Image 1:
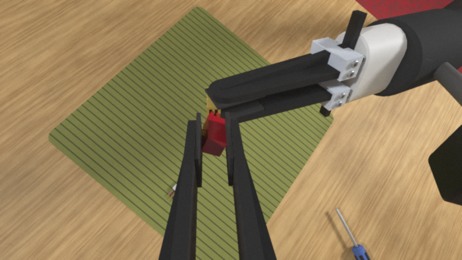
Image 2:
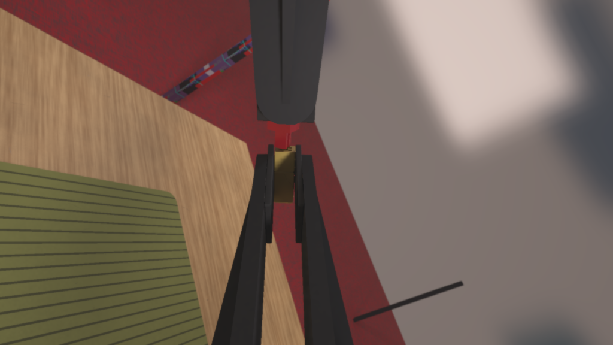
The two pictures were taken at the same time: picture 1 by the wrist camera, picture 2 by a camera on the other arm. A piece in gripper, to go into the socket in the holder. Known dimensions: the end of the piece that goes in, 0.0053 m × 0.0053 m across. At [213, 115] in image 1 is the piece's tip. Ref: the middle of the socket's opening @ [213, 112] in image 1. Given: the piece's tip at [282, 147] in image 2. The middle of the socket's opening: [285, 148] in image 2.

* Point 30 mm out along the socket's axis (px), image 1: [214, 145]
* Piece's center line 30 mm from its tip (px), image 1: [213, 146]
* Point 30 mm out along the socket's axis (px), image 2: [287, 79]
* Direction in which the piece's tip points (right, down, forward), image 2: [-0.09, 0.93, 0.35]
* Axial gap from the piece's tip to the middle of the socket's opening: 1 mm
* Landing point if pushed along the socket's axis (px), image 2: [282, 148]
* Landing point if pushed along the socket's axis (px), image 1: [213, 114]

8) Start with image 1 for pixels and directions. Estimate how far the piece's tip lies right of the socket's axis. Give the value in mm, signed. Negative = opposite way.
0

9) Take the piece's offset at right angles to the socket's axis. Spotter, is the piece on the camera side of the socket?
No

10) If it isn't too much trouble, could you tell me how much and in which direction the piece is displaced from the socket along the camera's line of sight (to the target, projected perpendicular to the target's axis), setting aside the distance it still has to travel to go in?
1 mm away from the camera

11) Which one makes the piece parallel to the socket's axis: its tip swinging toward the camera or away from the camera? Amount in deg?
Toward, 2 degrees

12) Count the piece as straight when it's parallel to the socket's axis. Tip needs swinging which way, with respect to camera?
Toward the camera.

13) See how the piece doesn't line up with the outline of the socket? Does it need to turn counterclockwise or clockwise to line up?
counterclockwise

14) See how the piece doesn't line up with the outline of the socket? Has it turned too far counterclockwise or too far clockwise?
clockwise

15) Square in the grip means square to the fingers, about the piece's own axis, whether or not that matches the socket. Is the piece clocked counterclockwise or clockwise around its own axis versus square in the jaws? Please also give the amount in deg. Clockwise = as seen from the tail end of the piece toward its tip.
Unclear from this view: probably between 43 degrees clockwise and 13 degrees clockwise. A closer look or another angle would help.

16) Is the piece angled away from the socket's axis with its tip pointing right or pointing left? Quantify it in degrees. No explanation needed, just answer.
Right, 1 degree
